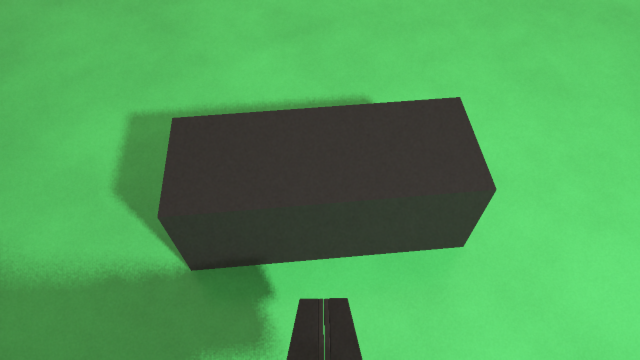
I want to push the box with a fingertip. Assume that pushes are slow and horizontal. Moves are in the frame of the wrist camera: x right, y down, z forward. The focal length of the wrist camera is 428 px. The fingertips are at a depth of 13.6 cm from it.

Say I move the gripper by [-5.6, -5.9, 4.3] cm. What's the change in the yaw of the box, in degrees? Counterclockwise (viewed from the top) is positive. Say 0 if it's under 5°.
-30
